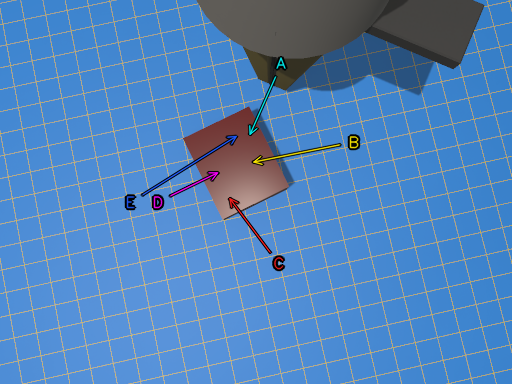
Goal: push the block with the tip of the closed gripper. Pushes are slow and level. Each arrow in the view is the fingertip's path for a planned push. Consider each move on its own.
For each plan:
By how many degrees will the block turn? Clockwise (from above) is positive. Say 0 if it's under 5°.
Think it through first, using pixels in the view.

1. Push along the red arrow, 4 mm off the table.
Center of mass: (236, 165)
Path: (270, 252) to (229, 198)
Looking along the push, its line passes 14 mm left of the center of mass.
Pushing on the left turns it clockwise.
Answer: 25

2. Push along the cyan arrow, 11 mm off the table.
Center of mass: (236, 165)
Path: (275, 76) to (250, 134)
The line of the push goes through the center of mass.
The fingertip meets that side 40° from head-on, so it slides along it, and the force ends up right of the center of mass.
That turns it counterclockwise.
Answer: -7
